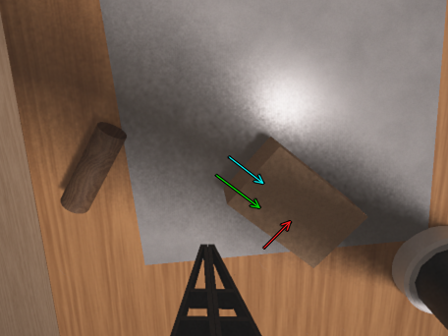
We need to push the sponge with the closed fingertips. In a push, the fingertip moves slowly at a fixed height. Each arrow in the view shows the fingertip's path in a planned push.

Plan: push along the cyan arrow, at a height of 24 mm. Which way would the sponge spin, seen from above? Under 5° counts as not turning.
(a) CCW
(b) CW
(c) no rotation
c
